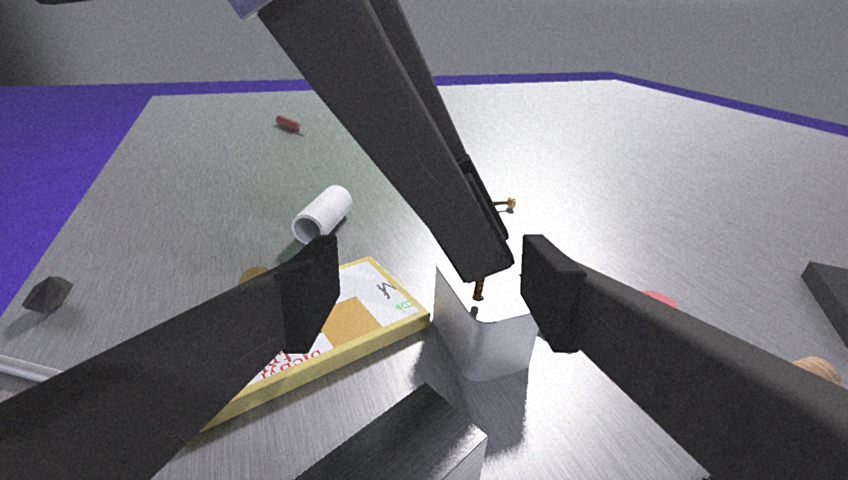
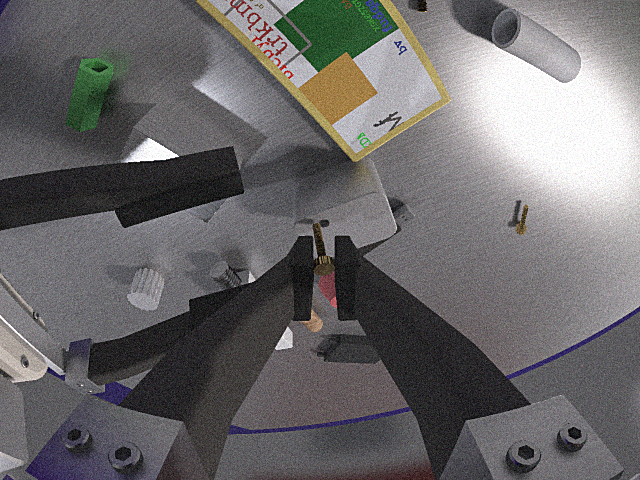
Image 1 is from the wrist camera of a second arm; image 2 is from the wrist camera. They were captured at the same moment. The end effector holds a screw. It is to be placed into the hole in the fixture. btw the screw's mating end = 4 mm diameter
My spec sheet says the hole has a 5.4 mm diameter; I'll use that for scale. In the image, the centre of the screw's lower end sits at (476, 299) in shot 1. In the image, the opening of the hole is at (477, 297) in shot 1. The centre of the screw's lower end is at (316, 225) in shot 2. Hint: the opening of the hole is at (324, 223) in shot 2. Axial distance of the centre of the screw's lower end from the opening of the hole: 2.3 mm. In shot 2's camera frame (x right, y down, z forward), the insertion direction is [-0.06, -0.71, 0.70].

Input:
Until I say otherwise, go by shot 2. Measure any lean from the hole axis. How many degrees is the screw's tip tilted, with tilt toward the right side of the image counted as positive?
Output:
-4°

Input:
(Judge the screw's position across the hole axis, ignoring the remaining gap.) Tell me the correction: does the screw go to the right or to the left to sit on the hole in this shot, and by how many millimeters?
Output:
To the right, 3.9 millimeters

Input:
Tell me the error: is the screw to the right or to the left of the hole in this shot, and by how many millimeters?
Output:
To the left, 3.9 millimeters

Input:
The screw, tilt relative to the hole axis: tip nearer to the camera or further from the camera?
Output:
Nearer

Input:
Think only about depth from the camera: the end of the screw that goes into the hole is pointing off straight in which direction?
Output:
Toward the camera

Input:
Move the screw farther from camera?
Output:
Yes

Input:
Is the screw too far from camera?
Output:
No
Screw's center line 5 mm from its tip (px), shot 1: (478, 288)
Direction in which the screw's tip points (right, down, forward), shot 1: [-0.11, 0.89, 0.44]
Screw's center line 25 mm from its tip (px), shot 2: (324, 267)
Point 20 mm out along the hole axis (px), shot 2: (327, 253)
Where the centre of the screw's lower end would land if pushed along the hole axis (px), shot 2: (315, 222)
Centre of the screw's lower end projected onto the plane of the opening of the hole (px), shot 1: (475, 303)
